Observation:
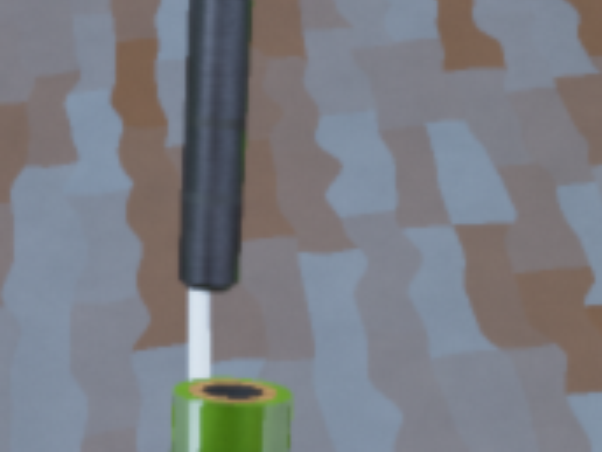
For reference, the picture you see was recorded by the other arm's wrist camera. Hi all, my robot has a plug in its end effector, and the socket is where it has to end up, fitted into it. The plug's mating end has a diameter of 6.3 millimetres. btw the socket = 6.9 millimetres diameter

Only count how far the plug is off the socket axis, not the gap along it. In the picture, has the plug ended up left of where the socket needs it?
Yes

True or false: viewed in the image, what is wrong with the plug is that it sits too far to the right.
False
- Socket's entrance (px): (233,391)
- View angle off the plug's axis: 80°
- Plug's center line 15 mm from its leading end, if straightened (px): (214,141)
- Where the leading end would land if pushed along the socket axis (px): (203,396)
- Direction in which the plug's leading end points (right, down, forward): [-0.07, 0.96, 0.26]
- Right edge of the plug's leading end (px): (229,289)
